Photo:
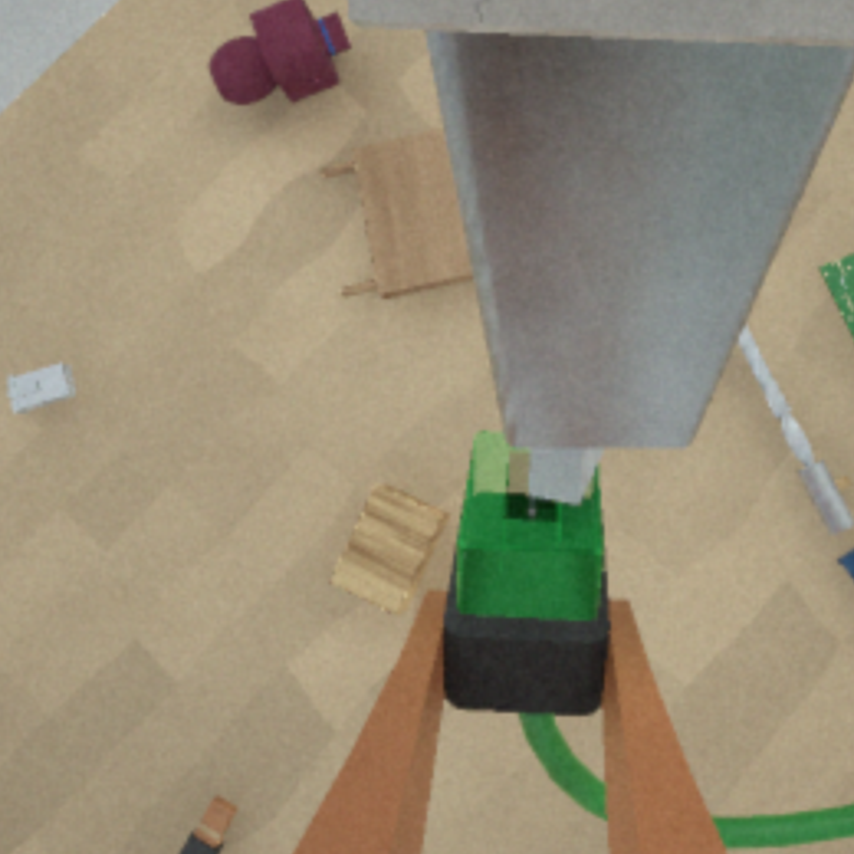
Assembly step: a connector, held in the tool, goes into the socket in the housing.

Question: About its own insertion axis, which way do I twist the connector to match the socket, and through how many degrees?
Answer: Counterclockwise, through 16 degrees.

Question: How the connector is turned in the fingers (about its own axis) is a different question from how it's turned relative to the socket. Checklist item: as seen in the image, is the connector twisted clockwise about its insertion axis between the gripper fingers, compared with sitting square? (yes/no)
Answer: Yes

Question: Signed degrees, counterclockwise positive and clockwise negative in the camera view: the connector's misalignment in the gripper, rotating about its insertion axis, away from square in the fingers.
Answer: -22°

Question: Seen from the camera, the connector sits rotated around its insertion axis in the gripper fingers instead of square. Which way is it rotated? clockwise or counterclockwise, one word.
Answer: clockwise

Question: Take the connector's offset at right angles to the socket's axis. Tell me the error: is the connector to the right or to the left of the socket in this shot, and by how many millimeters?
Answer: To the right, 3.9 millimeters

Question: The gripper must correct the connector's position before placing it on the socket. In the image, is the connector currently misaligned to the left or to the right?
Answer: To the right

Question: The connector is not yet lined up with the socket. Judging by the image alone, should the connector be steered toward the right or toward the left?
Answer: Toward the left
